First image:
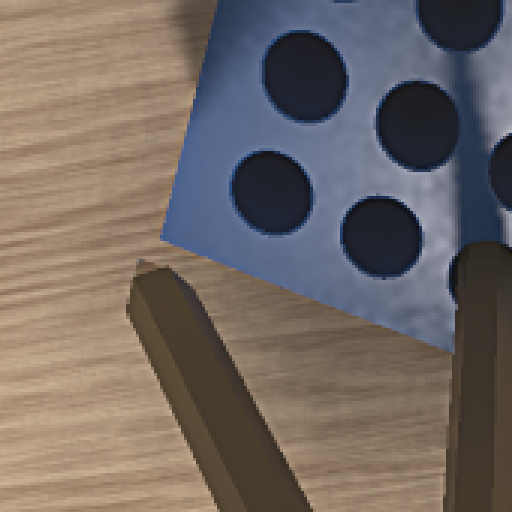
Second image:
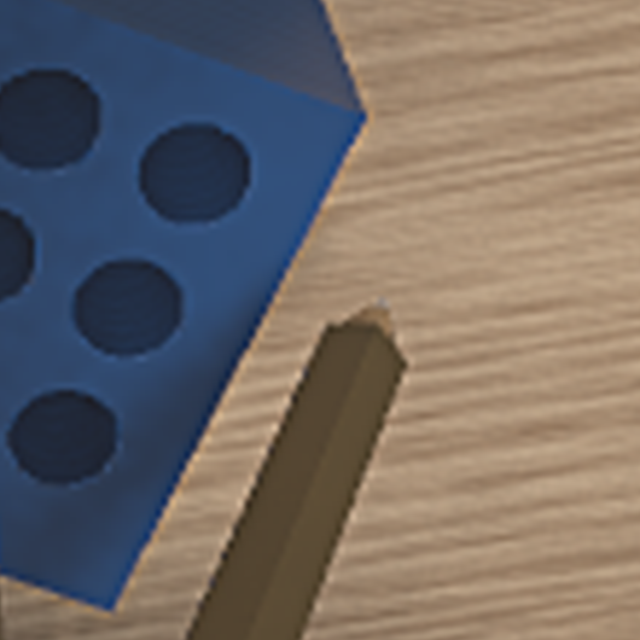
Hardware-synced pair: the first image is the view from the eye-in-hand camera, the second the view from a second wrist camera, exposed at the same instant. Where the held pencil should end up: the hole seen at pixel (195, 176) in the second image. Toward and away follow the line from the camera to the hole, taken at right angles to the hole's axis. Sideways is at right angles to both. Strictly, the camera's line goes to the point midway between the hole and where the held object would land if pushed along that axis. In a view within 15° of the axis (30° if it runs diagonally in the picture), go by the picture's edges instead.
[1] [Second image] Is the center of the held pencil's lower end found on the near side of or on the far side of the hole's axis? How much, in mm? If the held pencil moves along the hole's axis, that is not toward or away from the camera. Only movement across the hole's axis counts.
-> far side, 3.8 mm
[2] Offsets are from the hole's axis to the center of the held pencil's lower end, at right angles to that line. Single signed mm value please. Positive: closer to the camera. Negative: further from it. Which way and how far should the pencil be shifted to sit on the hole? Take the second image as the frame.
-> 3.8
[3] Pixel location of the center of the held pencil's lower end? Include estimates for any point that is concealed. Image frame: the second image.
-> x=382, y=303
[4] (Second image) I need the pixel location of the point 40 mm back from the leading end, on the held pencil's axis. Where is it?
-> x=266, y=582
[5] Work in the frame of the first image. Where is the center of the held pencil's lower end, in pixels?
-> x=140, y=261
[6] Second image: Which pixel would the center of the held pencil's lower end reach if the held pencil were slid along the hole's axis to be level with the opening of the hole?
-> x=338, y=179
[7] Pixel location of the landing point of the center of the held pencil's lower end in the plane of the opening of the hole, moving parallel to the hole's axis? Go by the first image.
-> x=169, y=190
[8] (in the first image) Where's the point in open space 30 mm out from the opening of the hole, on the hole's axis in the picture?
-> x=240, y=305
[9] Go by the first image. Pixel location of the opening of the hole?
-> x=271, y=193
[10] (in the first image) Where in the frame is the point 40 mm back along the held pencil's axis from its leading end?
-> x=232, y=444
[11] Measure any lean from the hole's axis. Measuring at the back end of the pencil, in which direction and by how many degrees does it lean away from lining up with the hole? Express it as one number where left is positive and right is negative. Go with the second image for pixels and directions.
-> +19°
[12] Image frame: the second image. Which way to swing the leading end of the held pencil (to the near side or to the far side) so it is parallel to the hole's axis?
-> near side
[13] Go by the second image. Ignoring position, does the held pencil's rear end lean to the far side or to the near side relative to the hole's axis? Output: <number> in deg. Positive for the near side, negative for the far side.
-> 8
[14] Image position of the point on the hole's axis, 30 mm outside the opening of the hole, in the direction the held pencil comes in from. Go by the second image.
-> x=245, y=369
